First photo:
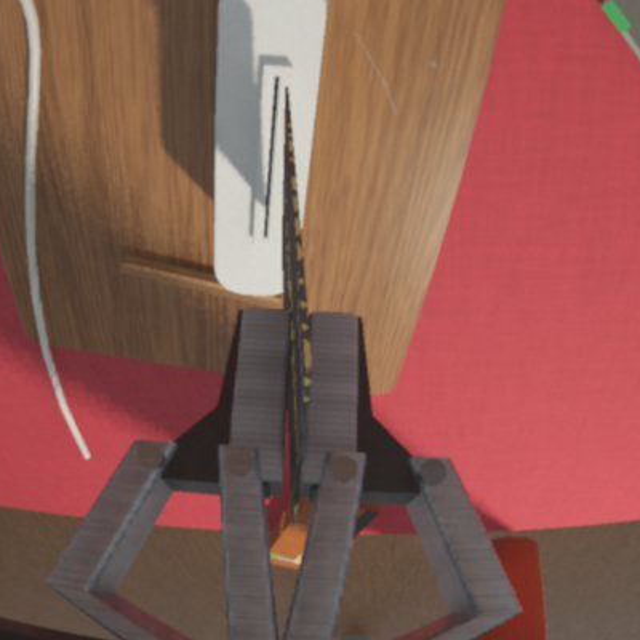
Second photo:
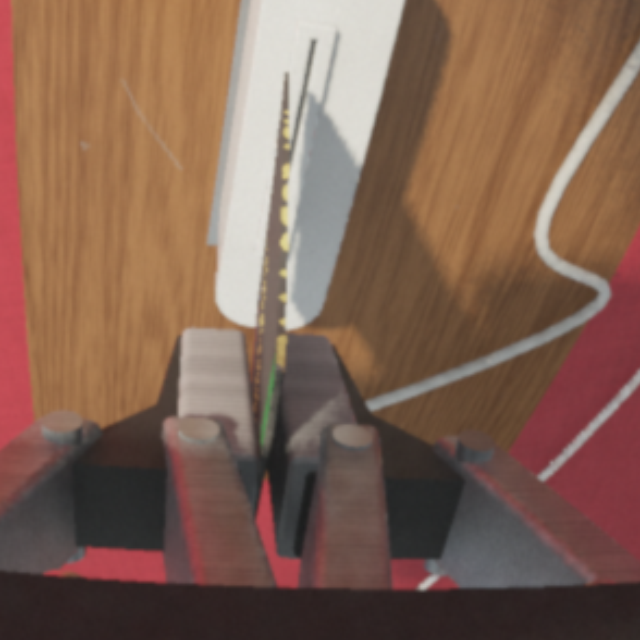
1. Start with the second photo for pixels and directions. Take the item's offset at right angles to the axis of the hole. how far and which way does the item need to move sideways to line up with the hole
4.9 mm right

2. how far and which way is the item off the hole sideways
4.9 mm left

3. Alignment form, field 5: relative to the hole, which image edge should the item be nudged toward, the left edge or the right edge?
Right edge

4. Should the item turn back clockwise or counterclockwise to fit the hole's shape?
clockwise

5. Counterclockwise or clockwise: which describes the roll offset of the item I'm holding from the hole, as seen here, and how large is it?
Counterclockwise, 3°.

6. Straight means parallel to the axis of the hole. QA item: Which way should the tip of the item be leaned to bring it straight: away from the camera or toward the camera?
The tip should be leaned 5° toward the camera.

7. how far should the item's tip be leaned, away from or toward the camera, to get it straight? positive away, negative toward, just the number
-5°

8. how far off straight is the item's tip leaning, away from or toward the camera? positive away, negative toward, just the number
+5°

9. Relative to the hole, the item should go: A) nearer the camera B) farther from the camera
A

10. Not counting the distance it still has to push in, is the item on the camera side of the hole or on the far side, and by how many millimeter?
On the far side, 1.8 mm.

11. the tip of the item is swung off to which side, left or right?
right
